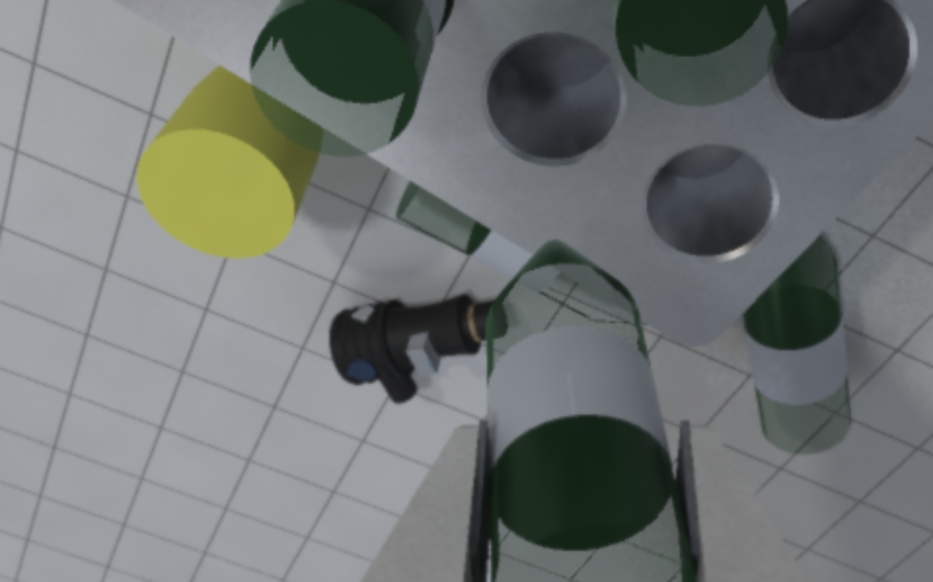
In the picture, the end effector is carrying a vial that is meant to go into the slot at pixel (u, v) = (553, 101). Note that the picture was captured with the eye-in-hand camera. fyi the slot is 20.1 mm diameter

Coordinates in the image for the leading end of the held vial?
[554, 254]
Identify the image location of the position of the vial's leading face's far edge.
[554, 269]
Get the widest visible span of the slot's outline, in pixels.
134
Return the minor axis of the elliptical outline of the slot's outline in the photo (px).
123
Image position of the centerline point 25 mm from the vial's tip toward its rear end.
[567, 364]
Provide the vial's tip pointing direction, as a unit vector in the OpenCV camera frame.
[-0.08, -0.56, 0.83]
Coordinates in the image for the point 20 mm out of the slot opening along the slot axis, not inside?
[550, 163]
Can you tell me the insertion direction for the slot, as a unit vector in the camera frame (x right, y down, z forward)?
[0.00, -0.56, 0.83]
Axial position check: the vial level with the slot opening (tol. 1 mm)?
no
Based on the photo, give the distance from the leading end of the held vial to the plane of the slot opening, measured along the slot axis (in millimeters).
23.2
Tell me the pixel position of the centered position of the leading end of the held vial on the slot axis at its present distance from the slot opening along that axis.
[549, 174]
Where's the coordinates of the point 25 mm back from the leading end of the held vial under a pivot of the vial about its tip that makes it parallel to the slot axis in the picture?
[550, 364]
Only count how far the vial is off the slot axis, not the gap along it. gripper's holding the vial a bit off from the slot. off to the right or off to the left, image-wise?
to the right
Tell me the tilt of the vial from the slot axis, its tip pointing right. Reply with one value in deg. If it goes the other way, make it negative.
-5
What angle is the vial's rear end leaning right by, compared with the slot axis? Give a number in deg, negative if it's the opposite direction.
5
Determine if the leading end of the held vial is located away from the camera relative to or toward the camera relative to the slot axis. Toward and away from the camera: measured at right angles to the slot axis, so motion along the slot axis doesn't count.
away
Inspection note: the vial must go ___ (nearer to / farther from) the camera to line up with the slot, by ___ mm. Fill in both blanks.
Nearer to, 12.5 mm
